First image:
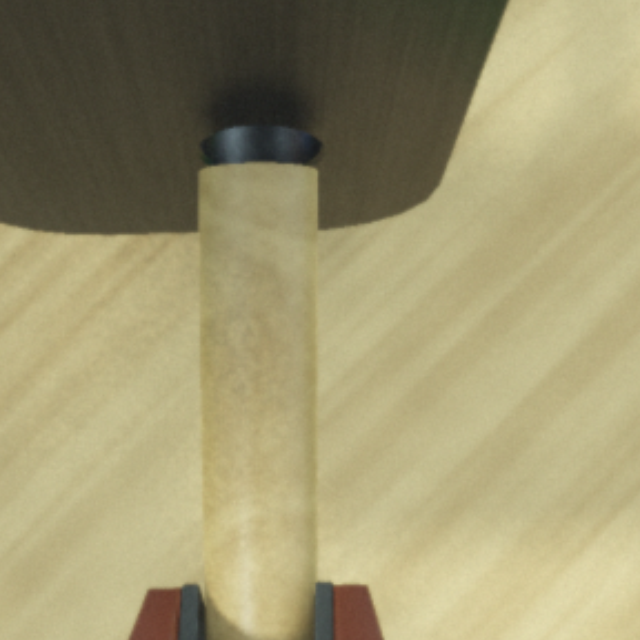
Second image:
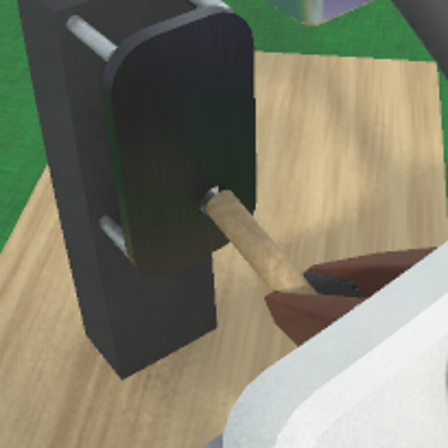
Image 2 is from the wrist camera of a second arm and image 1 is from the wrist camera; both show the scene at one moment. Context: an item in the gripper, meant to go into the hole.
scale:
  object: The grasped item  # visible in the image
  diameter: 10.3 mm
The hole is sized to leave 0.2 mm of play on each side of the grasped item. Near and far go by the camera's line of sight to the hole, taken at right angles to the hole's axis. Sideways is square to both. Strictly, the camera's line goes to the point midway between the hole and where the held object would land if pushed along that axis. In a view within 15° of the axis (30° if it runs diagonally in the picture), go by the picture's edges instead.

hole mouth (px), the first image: (261, 152)
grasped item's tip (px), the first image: (258, 171)
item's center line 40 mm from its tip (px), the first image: (261, 615)
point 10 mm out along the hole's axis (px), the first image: (260, 255)
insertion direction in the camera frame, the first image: [-0.01, -1.00, 0.02]
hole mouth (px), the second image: (214, 201)
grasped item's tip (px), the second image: (218, 201)
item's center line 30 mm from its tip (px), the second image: (275, 269)
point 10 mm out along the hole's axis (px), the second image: (232, 217)
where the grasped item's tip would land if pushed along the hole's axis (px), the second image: (213, 197)
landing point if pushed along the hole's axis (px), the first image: (258, 143)
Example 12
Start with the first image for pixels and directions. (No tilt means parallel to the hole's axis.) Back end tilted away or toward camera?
away
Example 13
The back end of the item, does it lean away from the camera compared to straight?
Yes
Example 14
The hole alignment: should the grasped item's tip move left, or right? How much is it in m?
right, 0.0002 m
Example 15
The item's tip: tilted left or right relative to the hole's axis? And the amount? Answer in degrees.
left, 0.4 deg
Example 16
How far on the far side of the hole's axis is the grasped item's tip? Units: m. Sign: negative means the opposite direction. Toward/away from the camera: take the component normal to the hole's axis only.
-0.0019
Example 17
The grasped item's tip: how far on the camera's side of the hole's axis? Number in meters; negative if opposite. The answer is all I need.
0.0019
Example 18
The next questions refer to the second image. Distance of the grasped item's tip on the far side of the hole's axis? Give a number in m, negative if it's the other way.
-0.0017
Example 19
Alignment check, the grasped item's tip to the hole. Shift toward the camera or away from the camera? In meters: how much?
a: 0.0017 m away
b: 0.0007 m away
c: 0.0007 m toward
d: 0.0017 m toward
a
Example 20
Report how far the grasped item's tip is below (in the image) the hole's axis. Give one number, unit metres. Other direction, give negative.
-0.0009
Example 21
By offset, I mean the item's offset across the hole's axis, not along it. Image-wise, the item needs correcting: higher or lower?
Lower
